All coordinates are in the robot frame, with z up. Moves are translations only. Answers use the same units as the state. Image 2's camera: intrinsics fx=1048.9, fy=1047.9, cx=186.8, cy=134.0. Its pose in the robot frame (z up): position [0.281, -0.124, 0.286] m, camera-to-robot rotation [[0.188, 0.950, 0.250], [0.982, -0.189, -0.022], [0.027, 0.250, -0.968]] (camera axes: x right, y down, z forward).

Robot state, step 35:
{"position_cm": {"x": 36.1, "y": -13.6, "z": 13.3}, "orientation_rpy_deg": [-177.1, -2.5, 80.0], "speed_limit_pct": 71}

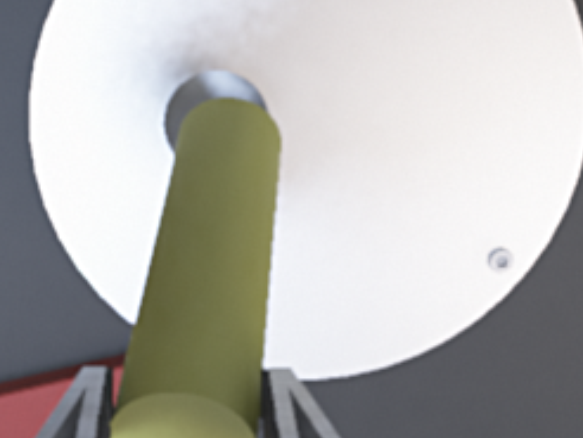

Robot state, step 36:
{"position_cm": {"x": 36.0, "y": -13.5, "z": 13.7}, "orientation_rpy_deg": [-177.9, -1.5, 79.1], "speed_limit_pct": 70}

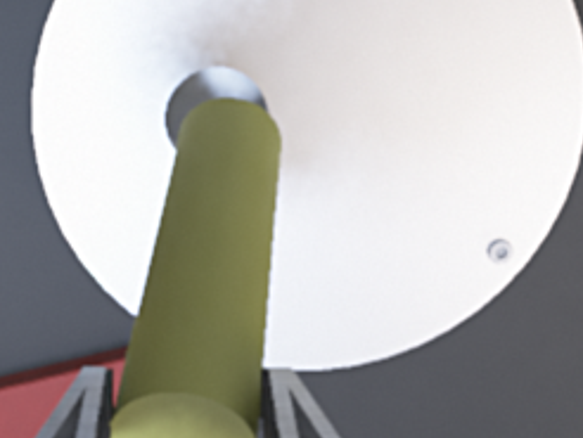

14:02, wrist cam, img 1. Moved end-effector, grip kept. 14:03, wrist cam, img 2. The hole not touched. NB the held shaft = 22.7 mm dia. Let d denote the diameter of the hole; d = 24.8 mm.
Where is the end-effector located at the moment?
{"x": 36.0, "y": -13.5, "z": 13.7}
